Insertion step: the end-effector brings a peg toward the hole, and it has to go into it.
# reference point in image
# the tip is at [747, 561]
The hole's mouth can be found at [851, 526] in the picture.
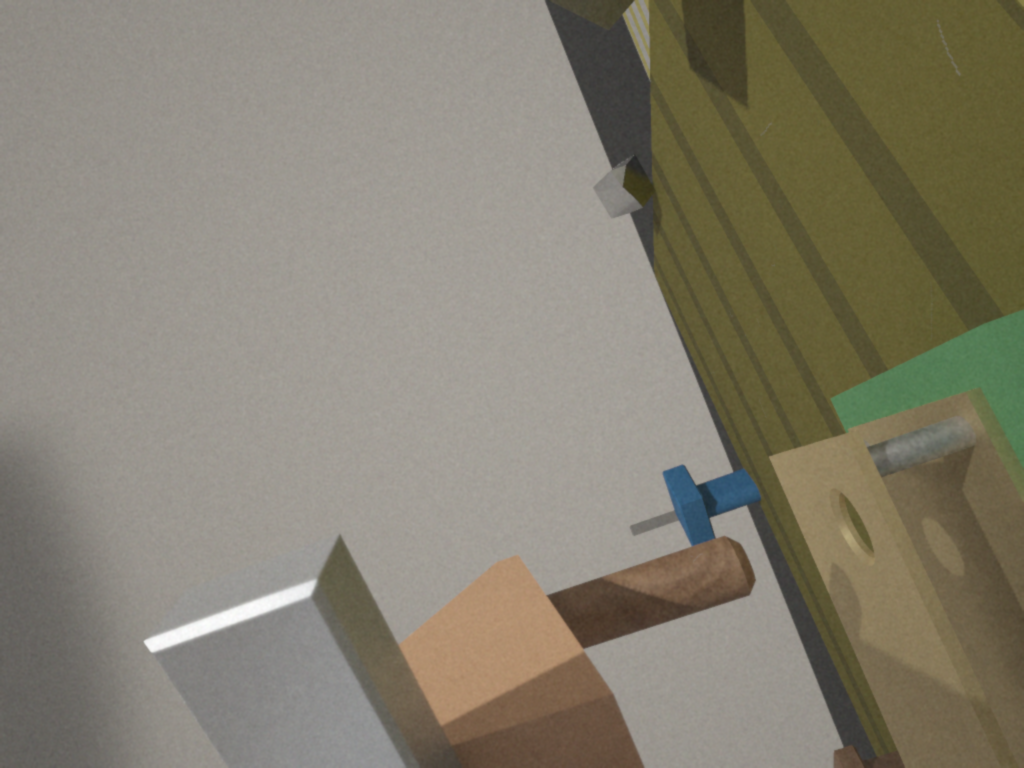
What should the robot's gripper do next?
It's lined up and straight, so guide it straight in.
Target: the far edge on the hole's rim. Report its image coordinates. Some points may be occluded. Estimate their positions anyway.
[842, 529]
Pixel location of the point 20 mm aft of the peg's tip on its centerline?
[635, 598]
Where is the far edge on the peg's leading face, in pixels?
[744, 562]
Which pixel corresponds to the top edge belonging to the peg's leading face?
[738, 542]
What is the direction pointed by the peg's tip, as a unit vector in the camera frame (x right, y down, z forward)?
[0.93, -0.35, -0.11]
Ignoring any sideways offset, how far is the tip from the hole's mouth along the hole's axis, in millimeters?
18.2 mm
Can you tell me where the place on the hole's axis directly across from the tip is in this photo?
[746, 561]
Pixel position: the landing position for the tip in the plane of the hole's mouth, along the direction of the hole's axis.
[851, 526]
